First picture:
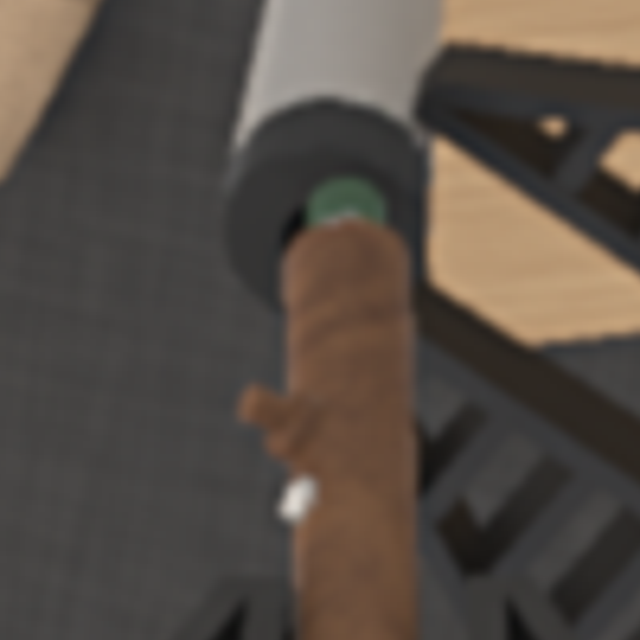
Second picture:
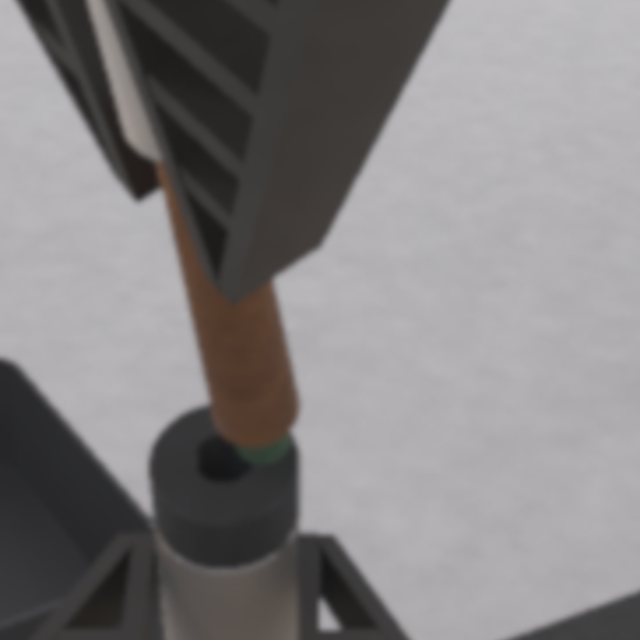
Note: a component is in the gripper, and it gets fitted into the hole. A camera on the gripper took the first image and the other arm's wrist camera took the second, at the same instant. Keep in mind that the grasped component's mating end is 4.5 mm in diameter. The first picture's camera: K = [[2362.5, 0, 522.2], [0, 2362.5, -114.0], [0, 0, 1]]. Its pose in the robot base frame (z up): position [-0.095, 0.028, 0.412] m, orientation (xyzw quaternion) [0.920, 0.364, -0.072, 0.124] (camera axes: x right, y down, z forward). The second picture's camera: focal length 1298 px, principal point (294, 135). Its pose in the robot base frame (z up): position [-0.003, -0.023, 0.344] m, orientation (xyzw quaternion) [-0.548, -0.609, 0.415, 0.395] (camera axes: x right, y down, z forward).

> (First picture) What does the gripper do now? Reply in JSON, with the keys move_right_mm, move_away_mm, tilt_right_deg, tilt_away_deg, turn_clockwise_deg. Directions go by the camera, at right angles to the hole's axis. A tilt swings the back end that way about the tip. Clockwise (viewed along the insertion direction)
{"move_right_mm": -1.0, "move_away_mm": 3.2, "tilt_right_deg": -6, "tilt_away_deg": -9, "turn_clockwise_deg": 0}
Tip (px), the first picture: (345, 207)
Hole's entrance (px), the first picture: (324, 238)
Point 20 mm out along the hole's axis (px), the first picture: (296, 433)
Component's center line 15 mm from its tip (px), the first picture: (351, 385)
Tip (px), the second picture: (263, 441)
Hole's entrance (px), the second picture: (224, 457)
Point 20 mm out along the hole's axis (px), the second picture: (215, 283)
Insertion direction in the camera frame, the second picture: [0.00, 0.79, 0.61]
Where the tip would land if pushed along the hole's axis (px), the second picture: (264, 452)
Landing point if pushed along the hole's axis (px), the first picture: (347, 195)
